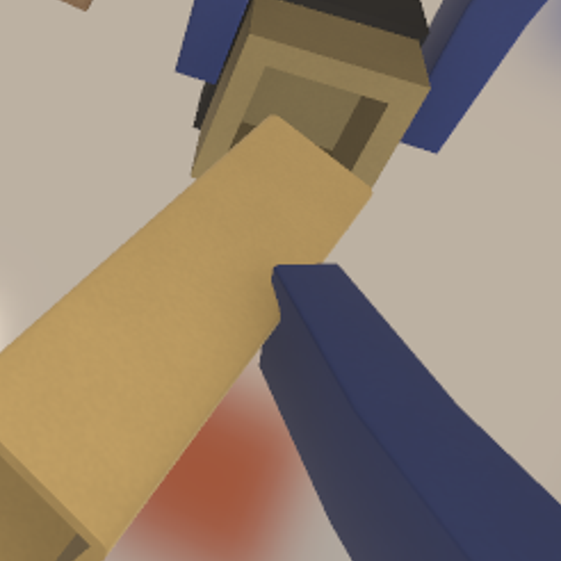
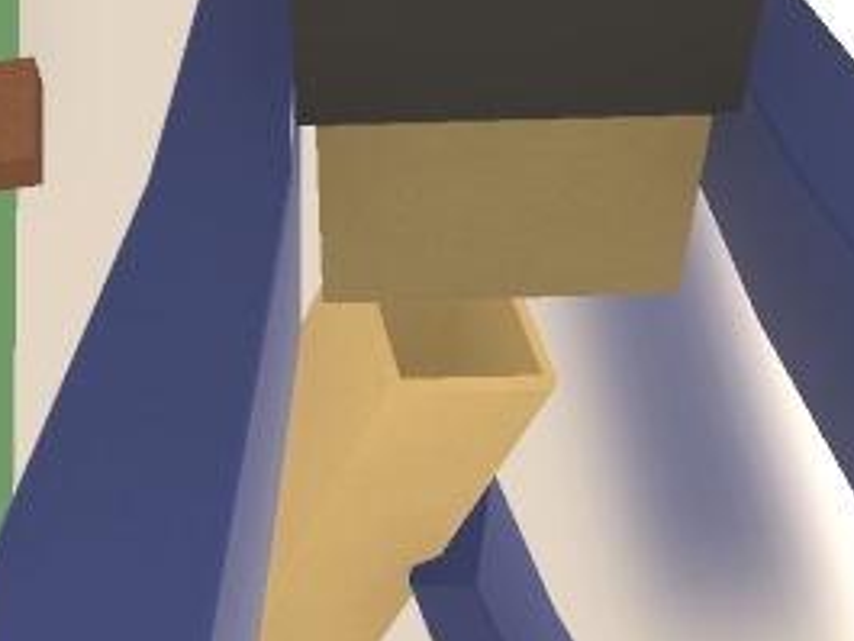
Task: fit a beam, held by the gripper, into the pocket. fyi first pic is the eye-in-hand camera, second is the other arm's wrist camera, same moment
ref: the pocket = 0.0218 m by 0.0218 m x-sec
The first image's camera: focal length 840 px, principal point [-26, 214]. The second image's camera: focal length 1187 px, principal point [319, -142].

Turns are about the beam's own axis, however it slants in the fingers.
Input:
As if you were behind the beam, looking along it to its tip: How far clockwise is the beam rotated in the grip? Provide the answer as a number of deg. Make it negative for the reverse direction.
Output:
+29
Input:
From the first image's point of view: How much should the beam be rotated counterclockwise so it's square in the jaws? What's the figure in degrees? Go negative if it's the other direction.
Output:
+29
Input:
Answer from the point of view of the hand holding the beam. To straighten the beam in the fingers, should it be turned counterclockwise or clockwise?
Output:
counterclockwise
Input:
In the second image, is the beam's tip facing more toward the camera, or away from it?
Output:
toward
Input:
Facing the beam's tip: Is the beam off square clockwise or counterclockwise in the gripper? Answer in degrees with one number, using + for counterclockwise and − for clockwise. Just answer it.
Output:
+29
